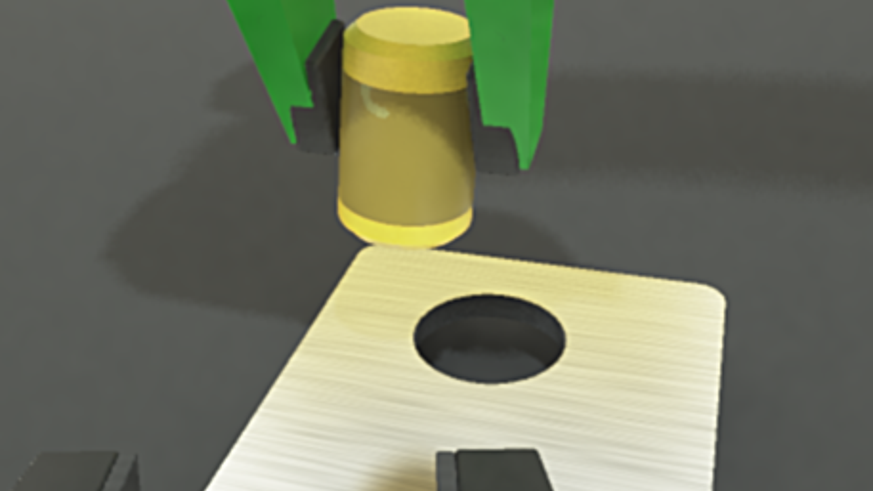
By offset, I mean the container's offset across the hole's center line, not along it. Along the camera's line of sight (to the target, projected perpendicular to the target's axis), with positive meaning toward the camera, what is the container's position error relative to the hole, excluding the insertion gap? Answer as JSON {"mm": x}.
{"mm": 9}
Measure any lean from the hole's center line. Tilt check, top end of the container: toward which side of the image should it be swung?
Left
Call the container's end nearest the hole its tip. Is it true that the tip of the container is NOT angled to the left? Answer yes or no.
no
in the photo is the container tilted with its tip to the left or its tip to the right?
left
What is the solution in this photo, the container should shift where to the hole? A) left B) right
B
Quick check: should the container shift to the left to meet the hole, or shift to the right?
It should shift to the right.
